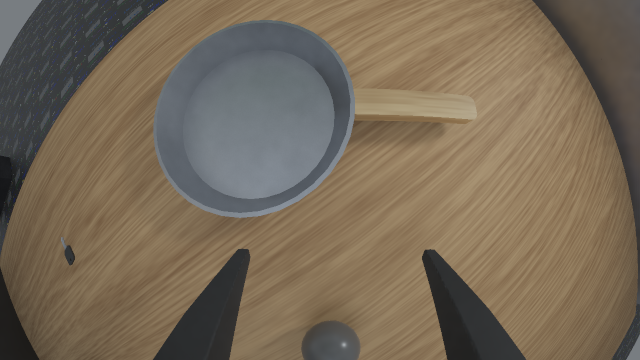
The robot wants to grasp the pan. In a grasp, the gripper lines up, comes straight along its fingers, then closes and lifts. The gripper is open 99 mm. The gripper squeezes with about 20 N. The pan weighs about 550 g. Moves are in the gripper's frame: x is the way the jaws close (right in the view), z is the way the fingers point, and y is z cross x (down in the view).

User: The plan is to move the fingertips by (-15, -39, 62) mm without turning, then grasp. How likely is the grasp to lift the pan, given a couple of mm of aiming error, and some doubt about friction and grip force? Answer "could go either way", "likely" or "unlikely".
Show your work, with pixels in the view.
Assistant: Open fingertips: (243, 145) and (386, 146)
Their height above the table: 41 mm
Way in: clear.
Between the pads: nothing. They close 6 mm short of it.
Answer: unlikely

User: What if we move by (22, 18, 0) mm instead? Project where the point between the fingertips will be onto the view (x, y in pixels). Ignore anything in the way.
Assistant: (373, 275)

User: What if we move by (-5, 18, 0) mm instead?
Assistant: (328, 276)

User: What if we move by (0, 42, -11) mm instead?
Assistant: (334, 310)

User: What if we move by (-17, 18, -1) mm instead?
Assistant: (308, 276)
